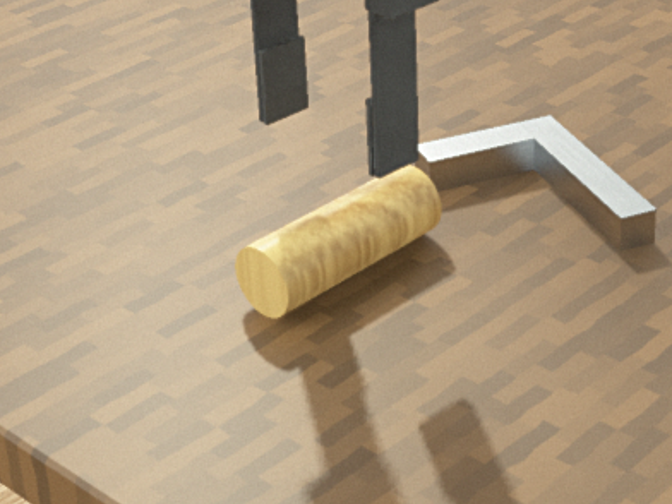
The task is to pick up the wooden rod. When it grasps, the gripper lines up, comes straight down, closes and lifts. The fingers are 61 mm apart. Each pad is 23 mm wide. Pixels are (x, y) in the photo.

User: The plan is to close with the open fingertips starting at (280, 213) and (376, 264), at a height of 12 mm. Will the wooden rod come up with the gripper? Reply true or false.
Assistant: true
